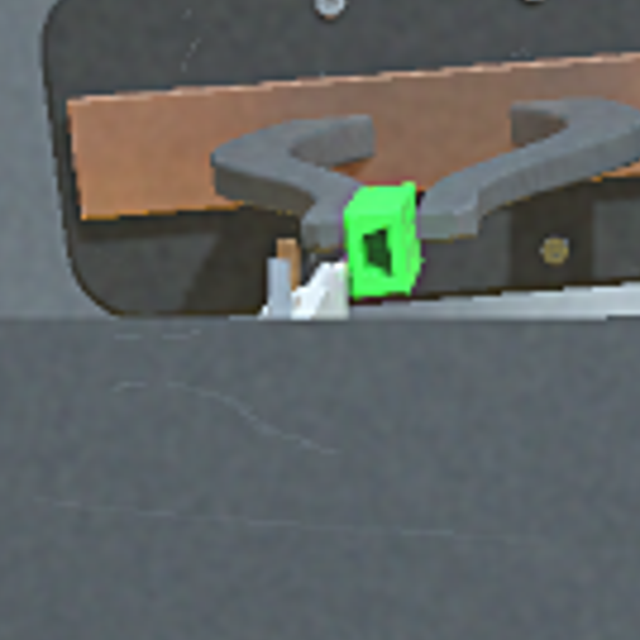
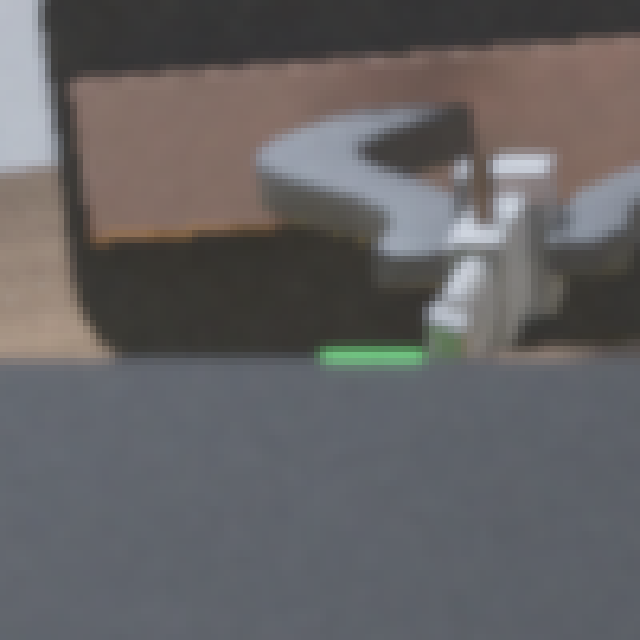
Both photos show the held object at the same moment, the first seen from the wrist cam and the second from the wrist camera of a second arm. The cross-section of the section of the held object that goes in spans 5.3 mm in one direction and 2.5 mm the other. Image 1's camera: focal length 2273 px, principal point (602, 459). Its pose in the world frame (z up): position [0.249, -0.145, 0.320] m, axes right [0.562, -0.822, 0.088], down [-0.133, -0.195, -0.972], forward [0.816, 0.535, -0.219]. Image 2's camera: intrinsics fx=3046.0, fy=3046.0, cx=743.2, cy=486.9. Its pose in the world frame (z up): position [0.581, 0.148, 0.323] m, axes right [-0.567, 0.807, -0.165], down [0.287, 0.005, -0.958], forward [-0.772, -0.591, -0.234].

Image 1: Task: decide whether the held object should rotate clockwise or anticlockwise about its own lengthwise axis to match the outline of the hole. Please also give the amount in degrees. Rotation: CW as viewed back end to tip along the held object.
Anticlockwise, 4°
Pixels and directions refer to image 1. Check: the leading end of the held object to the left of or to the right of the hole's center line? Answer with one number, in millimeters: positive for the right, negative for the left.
-2.3
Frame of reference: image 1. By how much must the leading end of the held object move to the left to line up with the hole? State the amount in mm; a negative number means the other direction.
-2.3
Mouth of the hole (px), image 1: (376, 254)
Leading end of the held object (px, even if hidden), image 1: (334, 286)
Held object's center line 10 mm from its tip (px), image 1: (324, 303)
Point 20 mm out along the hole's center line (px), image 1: (359, 283)
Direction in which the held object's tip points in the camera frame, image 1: [-0.02, -0.24, 0.97]
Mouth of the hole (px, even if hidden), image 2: (377, 424)
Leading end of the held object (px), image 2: (447, 353)
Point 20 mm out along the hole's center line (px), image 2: (410, 367)
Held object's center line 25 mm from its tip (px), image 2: (475, 300)
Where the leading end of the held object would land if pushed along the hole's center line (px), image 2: (413, 417)
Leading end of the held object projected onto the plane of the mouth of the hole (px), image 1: (355, 251)
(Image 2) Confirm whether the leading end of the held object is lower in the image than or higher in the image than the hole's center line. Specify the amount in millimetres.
Higher, 0.5 mm
